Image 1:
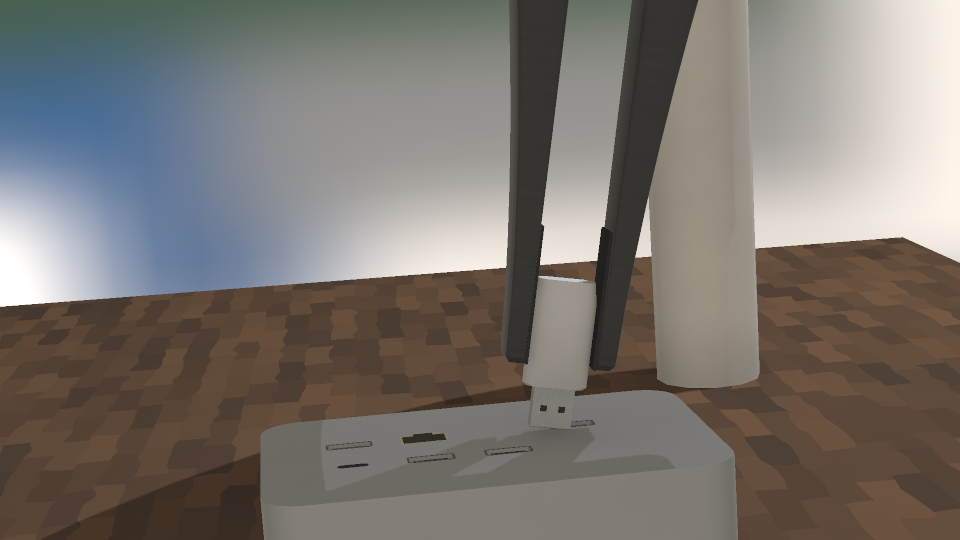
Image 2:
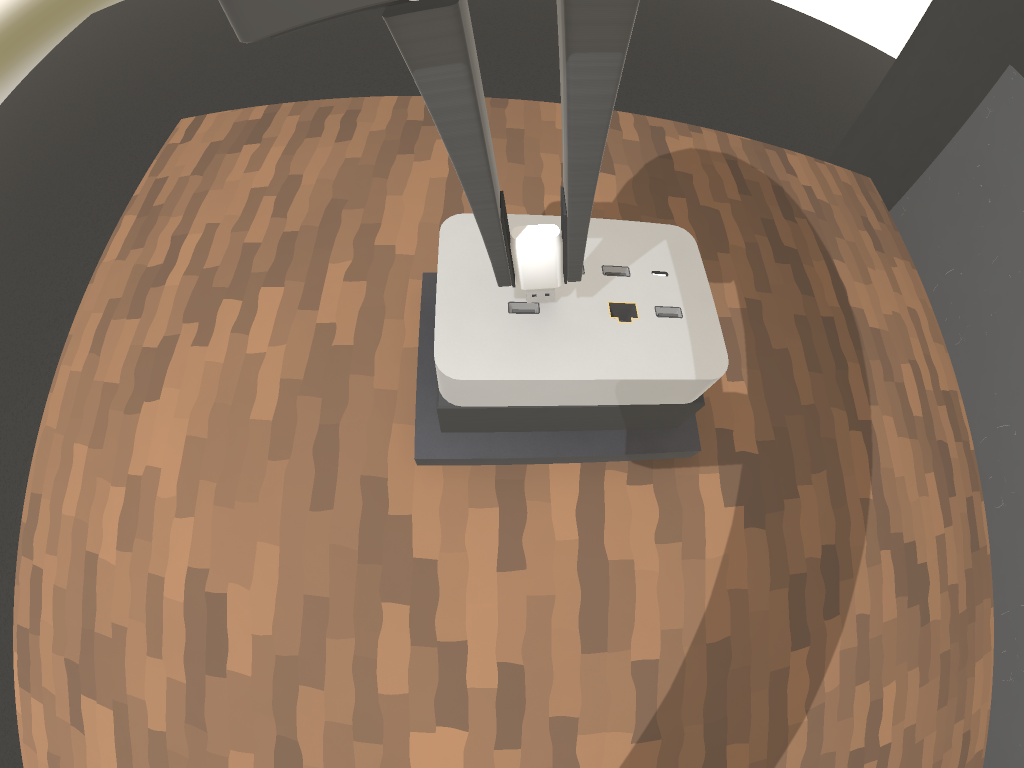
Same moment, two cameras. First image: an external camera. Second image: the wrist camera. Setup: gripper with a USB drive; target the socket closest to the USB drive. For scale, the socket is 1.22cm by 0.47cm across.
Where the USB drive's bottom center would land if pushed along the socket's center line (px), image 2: (540, 299)
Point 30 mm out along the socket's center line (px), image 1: (565, 324)
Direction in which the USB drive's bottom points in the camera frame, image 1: [-0.11, 0.98, 0.13]
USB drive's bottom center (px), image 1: (549, 426)

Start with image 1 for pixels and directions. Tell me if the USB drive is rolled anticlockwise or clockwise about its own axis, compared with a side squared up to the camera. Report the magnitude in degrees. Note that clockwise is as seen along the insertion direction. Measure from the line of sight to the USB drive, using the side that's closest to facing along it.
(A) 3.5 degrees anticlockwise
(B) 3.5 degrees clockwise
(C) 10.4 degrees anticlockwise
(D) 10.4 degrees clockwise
C
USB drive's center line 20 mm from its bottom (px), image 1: (557, 358)
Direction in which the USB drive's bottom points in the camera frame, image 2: [0.10, 0.37, 0.92]

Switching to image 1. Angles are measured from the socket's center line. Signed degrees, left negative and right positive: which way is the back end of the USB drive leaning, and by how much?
+10.1°
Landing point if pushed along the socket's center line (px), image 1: (549, 430)
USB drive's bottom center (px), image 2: (541, 297)
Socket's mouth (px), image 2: (523, 307)
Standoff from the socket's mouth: 0.0012 m

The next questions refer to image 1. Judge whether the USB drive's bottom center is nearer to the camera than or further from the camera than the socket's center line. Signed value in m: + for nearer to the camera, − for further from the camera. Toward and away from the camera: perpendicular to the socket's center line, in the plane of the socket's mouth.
0.0055

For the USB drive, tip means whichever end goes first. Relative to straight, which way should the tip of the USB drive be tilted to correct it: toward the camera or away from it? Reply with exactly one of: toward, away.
away

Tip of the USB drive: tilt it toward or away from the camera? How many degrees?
Away, 2.4°
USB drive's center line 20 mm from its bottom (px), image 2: (538, 270)

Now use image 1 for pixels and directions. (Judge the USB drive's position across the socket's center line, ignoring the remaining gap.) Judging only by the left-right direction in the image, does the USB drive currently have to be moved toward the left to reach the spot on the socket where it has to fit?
No

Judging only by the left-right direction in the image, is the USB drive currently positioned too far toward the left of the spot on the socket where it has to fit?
Yes
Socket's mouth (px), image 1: (571, 424)

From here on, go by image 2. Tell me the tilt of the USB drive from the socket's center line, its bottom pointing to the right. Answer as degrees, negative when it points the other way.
9.9

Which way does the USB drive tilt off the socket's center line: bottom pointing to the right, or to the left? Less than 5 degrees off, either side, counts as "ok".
Right
